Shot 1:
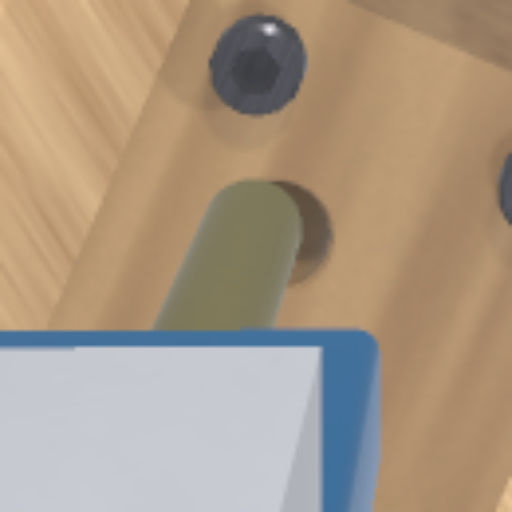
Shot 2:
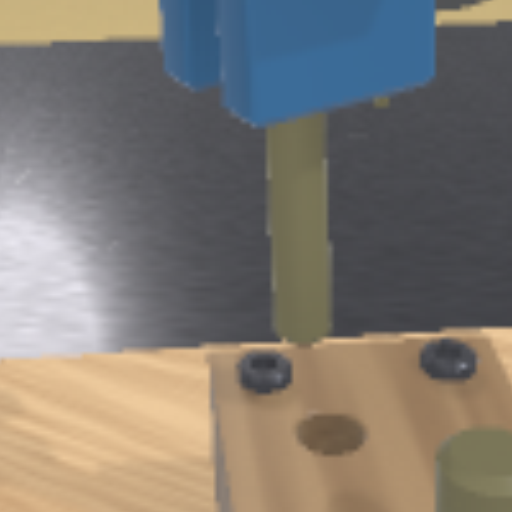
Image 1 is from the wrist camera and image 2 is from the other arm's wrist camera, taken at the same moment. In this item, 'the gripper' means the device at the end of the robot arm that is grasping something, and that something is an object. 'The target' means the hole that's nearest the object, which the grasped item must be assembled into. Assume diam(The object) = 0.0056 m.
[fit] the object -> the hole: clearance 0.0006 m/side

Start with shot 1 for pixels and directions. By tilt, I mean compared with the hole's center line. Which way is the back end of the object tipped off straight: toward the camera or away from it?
The back end is tipped toward the camera.
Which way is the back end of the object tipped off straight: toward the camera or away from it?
The back end is tipped toward the camera.
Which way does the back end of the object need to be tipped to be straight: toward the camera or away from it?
The back end needs to be tipped away from the camera.
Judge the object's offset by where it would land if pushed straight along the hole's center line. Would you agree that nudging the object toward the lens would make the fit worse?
Yes
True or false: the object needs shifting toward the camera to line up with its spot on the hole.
False
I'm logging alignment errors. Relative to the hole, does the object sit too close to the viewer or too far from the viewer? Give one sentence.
It sits too close to the viewer.
